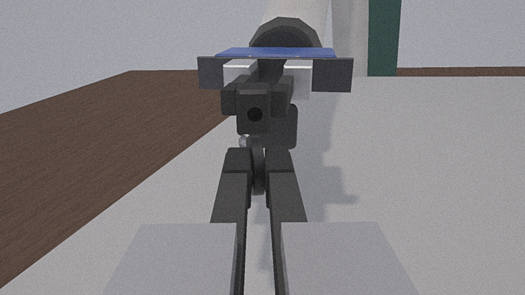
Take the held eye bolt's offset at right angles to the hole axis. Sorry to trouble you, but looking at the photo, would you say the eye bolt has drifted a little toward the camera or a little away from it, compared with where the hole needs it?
away

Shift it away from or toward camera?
Toward

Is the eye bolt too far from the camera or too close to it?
Too far from the camera, by 4 mm.

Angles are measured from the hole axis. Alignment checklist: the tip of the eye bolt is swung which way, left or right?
left

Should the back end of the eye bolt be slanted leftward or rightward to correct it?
It should be slanted leftward.

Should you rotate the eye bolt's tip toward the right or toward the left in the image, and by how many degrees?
Toward the right, 9°

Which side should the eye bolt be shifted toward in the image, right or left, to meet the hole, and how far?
Right, 3 mm
